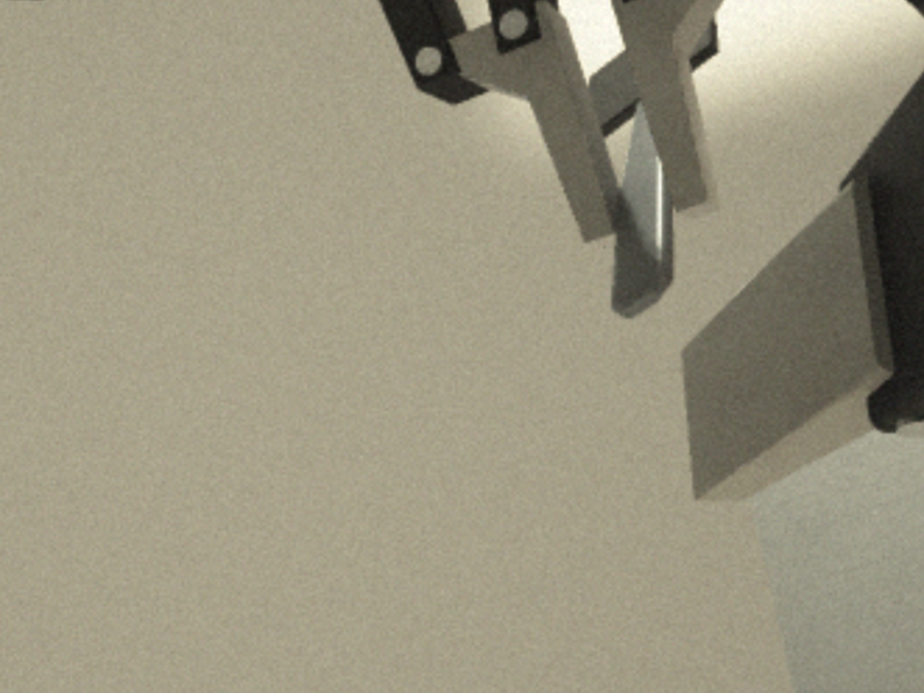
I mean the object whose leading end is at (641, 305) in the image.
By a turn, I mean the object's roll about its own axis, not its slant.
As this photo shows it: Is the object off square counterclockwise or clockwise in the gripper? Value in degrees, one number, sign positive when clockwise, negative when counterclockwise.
-18.1

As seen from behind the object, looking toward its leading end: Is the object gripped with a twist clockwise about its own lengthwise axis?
yes

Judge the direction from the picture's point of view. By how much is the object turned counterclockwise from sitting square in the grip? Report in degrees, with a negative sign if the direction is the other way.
+18.1

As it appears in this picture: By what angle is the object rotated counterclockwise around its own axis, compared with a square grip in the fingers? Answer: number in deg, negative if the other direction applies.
+18.1
